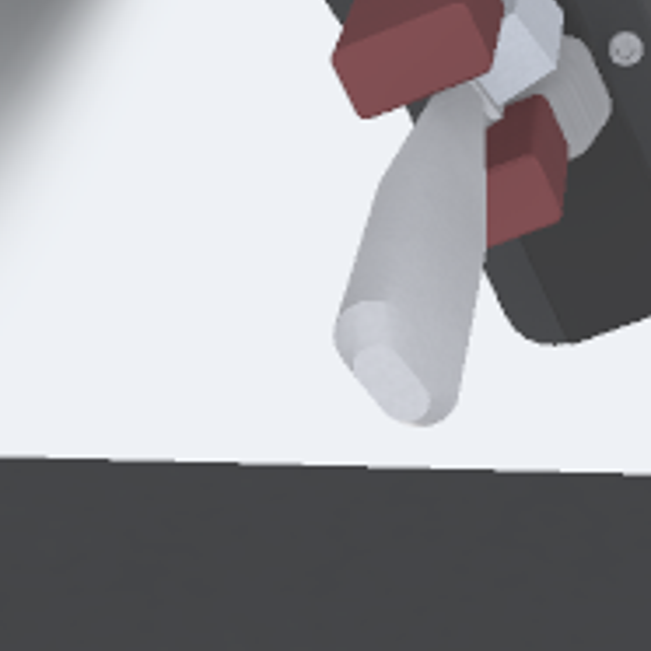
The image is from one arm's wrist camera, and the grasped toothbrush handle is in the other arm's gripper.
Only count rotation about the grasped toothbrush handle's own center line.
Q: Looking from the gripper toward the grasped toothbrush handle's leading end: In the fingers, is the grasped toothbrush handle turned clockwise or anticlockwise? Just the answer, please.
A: Clockwise
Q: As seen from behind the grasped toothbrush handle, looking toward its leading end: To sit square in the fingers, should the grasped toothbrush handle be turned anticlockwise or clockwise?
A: Anticlockwise
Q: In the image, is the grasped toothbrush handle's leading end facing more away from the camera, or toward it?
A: Toward
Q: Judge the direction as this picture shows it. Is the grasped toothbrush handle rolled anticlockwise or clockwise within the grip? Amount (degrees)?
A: Anticlockwise, 12°
